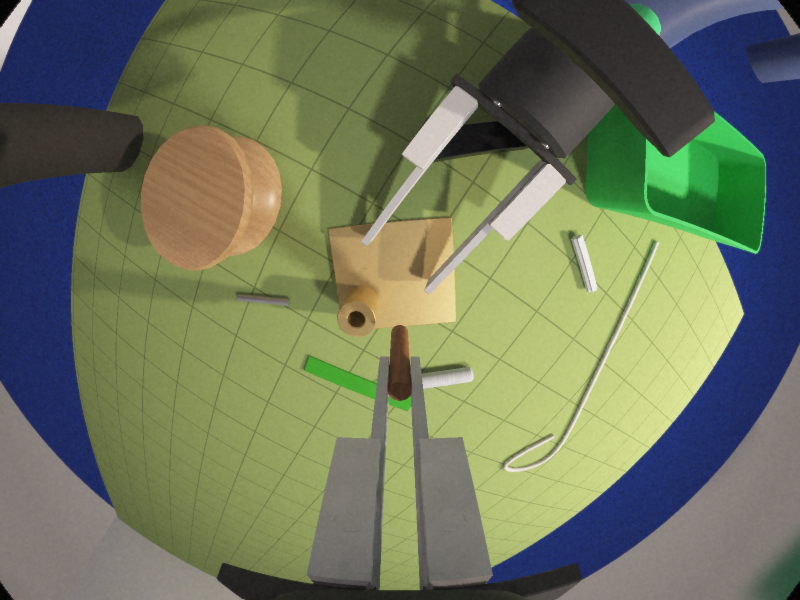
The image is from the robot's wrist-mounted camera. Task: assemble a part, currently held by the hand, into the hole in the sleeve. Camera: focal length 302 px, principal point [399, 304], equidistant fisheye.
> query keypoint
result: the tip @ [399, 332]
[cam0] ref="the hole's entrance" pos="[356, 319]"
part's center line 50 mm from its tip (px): [399, 373]
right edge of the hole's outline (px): [364, 321]
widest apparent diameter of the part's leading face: 17 px
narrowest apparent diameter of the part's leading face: 15 px
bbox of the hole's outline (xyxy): [347, 311, 364, 327]
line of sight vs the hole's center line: 24 degrees
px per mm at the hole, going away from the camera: 1.4
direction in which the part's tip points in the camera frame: [0.00, -0.34, 0.94]
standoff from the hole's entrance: 1 mm
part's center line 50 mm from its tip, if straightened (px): [399, 373]
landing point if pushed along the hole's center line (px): [399, 331]

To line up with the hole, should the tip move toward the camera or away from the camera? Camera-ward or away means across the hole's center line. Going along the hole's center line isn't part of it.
toward

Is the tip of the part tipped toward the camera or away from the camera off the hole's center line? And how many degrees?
0 degrees

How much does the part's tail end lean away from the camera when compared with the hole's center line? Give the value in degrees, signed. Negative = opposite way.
0
